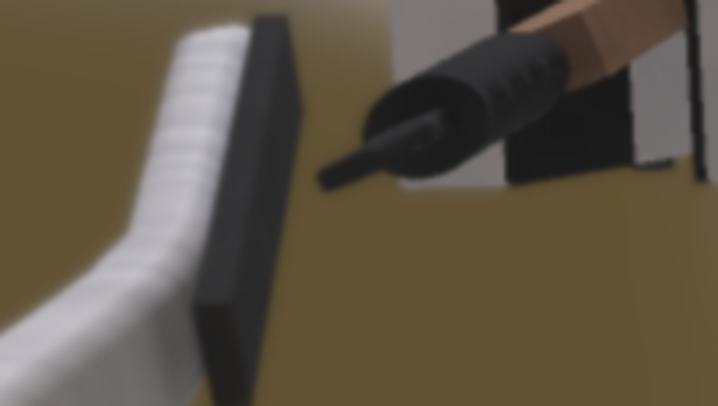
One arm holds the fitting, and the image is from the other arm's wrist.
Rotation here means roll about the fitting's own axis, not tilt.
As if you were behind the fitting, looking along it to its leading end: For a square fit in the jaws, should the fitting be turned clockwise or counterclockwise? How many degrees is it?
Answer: counterclockwise, 17 degrees
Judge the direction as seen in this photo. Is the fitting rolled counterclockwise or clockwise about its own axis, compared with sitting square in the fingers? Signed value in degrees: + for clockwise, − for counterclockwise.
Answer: -17
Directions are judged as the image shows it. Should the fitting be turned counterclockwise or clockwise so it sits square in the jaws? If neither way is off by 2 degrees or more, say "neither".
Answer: clockwise
